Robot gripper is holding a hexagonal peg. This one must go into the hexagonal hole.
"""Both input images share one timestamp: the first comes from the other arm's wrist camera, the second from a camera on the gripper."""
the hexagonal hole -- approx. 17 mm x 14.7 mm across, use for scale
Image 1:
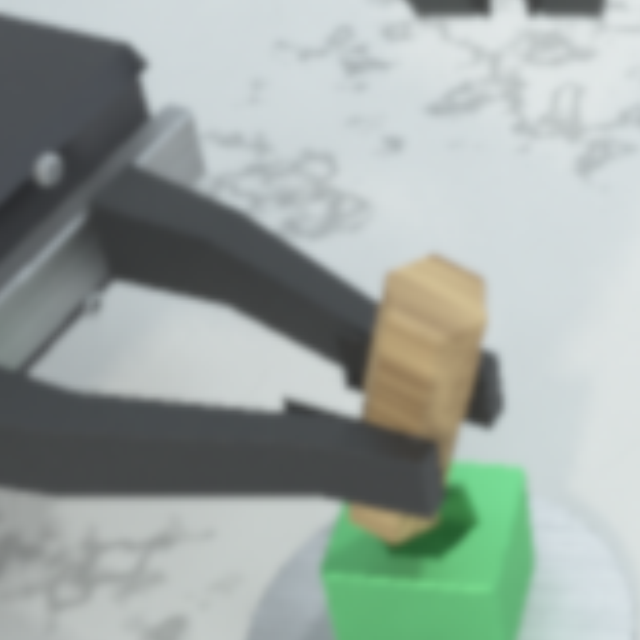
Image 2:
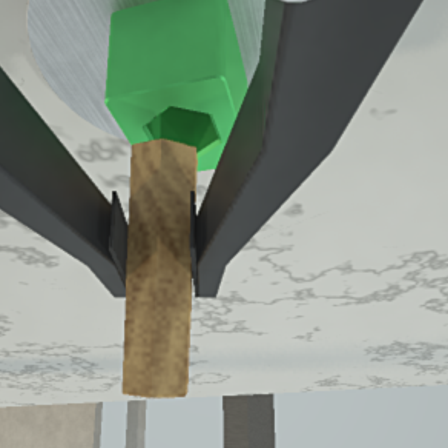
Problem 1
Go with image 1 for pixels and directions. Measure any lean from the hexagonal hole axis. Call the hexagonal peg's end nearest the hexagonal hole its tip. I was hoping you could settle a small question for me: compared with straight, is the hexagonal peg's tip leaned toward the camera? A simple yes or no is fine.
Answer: No

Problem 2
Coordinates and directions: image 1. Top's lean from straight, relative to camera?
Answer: 12° toward the camera.

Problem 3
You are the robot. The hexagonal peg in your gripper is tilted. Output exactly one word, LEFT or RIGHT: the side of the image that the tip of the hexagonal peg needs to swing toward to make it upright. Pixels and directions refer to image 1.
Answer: RIGHT

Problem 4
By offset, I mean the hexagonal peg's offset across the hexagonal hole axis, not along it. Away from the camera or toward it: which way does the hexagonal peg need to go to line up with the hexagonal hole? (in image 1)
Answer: away

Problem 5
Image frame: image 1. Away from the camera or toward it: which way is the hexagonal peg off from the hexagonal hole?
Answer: toward

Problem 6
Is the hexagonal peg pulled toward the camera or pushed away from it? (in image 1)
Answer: pulled

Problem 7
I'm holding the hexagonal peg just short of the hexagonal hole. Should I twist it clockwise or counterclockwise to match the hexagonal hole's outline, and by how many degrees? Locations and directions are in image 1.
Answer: Counterclockwise, 15 degrees.

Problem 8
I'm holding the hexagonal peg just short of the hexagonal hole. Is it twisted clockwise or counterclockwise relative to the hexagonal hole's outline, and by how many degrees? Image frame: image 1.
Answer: Clockwise, 15 degrees.

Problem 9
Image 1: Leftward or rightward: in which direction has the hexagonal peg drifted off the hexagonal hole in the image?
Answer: Leftward

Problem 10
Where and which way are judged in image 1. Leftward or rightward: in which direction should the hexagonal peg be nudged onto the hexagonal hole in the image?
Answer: Rightward
